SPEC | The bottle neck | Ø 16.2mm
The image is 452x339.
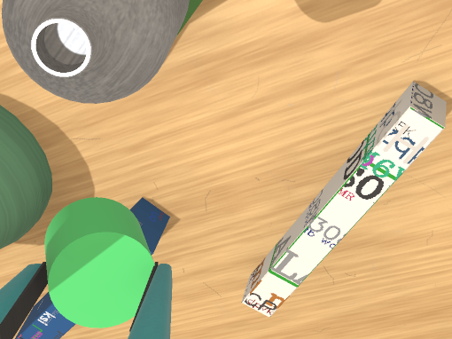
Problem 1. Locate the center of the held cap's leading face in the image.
(94, 241)
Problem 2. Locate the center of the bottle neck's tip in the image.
(61, 48)
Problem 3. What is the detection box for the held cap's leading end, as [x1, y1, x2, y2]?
[44, 197, 142, 284]
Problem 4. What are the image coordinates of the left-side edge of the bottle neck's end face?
(30, 48)
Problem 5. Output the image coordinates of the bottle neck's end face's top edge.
(57, 17)
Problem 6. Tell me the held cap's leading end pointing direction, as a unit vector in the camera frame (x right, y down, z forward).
[-0.31, -0.34, 0.89]
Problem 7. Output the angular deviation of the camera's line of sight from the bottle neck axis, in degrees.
19 degrees
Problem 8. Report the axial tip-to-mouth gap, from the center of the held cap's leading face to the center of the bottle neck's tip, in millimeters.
36 mm
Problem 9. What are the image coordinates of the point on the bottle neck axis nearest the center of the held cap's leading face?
(22, 85)
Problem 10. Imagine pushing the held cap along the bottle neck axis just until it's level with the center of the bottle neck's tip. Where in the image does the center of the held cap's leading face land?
(119, 183)
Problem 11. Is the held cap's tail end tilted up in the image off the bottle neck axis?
Yes
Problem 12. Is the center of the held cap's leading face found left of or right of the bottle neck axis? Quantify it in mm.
Right, 12 mm
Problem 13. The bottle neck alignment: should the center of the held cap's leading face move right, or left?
Left
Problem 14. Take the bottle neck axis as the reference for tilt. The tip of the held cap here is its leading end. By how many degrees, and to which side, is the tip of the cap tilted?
17° to the left
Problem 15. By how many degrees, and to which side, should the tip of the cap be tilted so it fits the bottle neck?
17° to the right
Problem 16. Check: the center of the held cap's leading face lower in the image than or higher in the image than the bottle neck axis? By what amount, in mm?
Lower, 39 mm
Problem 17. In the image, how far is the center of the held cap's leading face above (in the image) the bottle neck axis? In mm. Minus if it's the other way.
-39
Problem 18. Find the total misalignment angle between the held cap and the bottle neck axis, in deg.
17 degrees
